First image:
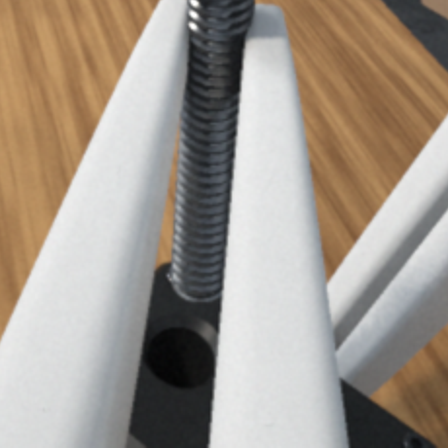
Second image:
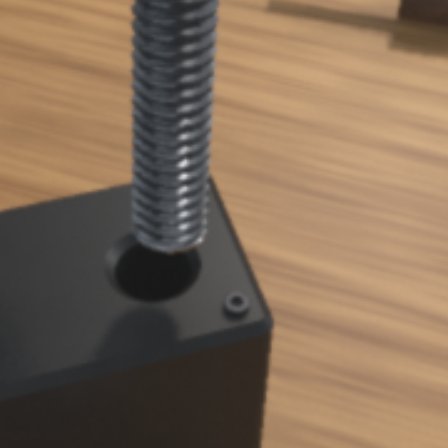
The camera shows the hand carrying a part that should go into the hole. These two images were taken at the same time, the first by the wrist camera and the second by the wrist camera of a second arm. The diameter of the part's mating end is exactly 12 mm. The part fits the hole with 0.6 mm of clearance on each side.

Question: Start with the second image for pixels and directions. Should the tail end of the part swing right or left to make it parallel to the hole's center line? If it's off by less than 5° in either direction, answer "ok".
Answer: ok
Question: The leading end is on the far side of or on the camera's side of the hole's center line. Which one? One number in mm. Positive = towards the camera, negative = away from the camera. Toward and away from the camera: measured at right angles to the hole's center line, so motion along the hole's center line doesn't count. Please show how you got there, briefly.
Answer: The second image: leading end at [169, 231], hole at [152, 264]
The first image: leading end at [201, 278], hole at [183, 349]
Let g be the gap along the axis, d the offset away from the second image's camera, and s the offset to the right in the second image
s ≈ 2.9 mm
In the second image it looks 5.1 mm out along the axis: 0.63 g + 0.77 d - 0.01 s = 5.1
In the first image it looks 11.6 mm out along the axis: 0.71 g - 0.58 d + 0.4 s = 11.6
Solving: g = 12.1 mm, d = -3.2 mm
So: 3.2
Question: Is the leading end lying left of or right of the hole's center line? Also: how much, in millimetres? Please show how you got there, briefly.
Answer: Leading end at [169, 231], hole at [152, 264]
Gap along the axis ≈ 12.1 mm
Pushed straight in, it lands at [170, 278]
Its miss has a component of 17.4 px right
Scale that way ≈ 5.96 px/mm
Offset = 17.4 / 5.96 = 2.9 mm
So: 2.9 mm right
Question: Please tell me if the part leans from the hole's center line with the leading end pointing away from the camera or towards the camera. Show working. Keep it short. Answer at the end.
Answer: If it were straight, the part would be seen about 41° from end-on
It's seen about 53° from end-on
Its tail end leans 53 - 41 = 12° away from the camera, so its leading end points towards the camera
So: towards
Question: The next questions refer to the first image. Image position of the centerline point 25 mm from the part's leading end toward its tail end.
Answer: [208, 173]
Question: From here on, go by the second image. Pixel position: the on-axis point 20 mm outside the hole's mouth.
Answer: [148, 181]
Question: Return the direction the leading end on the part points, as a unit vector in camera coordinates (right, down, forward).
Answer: [-0.04, 0.78, 0.62]
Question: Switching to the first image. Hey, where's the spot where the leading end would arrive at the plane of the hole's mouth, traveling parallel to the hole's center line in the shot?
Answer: [186, 330]
